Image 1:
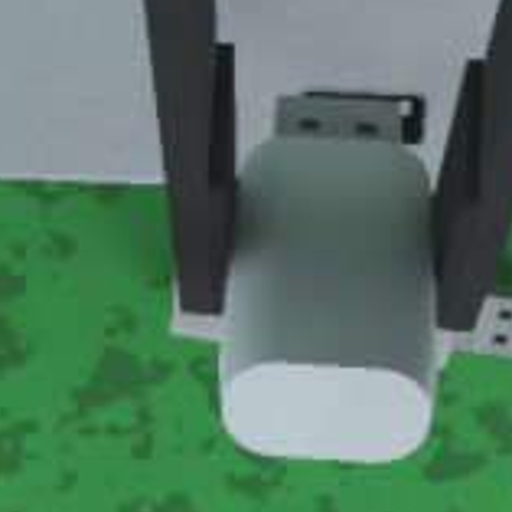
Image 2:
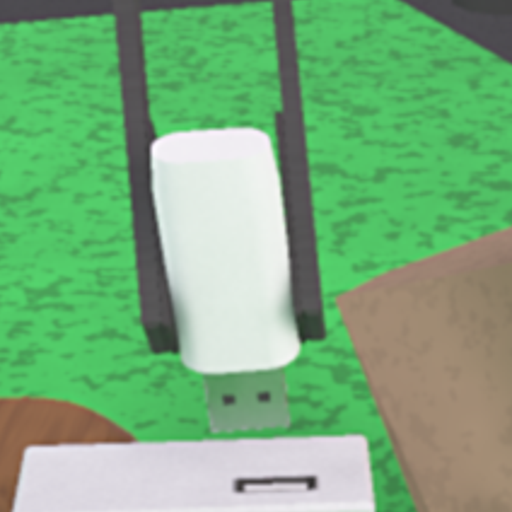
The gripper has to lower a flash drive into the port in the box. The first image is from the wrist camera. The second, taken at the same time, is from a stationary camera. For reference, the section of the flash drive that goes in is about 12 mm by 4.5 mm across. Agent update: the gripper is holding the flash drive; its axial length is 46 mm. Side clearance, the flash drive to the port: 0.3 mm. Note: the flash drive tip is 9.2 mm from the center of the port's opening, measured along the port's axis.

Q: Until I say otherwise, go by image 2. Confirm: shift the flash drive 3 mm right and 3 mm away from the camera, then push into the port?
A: Not yet. That move goes the wrong way. Tilt the flash drive's tail end 4 degrees right and 10 degrees away from the camera, pivoting on its tip. Move the flash drive 3 mm right and 3 mm toward the camera. Then push it straight in.

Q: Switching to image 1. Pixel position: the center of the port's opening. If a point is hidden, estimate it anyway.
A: (362, 117)

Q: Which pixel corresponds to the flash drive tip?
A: (337, 117)

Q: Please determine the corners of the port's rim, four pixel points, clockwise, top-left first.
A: (302, 91), (426, 96), (422, 144), (299, 139)

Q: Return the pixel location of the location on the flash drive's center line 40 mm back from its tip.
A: (328, 365)

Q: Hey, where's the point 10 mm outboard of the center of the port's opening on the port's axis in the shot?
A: (369, 153)

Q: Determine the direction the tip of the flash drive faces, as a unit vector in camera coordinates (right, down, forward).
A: [0.04, -0.62, 0.79]

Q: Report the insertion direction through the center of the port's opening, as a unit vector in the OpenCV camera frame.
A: [-0.03, -0.48, 0.88]

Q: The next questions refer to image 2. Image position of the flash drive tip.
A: (250, 421)

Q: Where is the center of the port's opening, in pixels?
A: (275, 484)

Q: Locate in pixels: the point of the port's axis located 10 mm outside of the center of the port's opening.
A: (272, 425)

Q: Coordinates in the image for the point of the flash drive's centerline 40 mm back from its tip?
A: (216, 185)

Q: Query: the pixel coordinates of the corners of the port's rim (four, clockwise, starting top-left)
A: (235, 478), (316, 475), (317, 489), (234, 492)

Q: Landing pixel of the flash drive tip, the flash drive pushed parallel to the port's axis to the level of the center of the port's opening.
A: (254, 476)

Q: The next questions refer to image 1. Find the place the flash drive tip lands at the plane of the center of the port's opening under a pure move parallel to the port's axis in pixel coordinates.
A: (332, 85)

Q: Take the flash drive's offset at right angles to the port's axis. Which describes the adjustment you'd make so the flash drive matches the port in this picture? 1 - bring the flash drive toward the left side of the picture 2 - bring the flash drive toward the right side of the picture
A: 2

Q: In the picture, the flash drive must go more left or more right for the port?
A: More right
